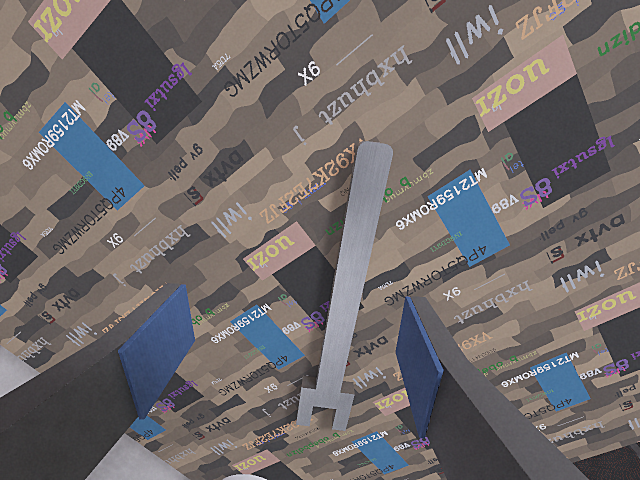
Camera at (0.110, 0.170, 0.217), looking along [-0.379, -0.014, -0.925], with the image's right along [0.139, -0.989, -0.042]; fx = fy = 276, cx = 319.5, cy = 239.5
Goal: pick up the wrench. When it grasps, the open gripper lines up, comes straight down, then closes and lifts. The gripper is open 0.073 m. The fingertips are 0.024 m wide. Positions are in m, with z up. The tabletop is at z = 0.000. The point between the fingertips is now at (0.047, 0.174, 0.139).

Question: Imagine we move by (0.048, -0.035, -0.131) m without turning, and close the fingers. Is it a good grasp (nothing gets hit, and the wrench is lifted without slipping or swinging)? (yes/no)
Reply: no
